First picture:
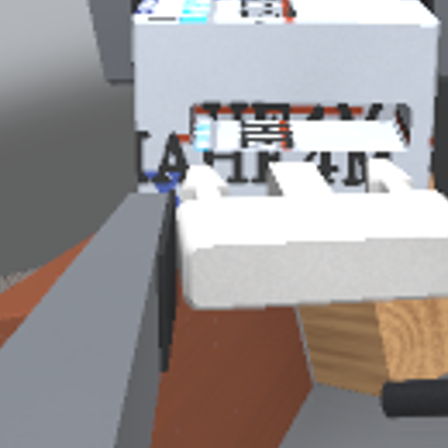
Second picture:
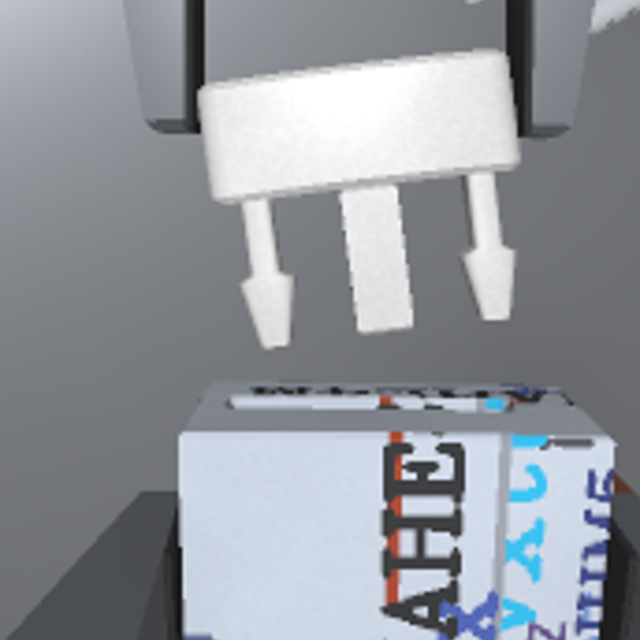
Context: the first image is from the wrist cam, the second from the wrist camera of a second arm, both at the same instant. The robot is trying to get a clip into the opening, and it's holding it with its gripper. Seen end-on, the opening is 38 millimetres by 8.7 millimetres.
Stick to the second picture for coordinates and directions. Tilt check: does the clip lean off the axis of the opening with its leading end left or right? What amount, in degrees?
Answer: right, 8°
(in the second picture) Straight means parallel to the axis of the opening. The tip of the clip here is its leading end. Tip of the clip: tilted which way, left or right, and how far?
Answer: 8° to the right
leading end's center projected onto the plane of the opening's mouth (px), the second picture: (384, 392)
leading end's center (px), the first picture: (289, 184)
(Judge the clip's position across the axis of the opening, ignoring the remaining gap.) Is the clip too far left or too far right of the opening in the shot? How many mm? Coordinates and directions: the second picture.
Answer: Right, 1.9 mm
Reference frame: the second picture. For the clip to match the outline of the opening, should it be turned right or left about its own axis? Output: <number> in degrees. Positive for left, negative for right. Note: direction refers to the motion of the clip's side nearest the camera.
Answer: 0
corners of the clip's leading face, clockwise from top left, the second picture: (265, 340), (502, 311), (510, 318), (262, 348)
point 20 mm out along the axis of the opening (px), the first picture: (307, 161)
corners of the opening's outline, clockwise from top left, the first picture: (189, 101), (412, 103), (409, 152), (190, 150)
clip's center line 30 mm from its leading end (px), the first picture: (326, 253)
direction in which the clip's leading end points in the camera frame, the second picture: [0.14, 0.94, 0.33]
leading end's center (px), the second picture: (385, 328)
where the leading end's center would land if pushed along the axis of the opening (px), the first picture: (287, 167)
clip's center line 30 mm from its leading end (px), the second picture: (356, 110)
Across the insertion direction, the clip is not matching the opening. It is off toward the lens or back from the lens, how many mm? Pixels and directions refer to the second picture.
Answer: Back from the lens, 7.5 mm.
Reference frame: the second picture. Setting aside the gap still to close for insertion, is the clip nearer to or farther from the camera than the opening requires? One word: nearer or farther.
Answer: farther
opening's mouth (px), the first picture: (301, 126)
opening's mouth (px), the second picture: (370, 402)
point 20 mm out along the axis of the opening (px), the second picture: (372, 250)
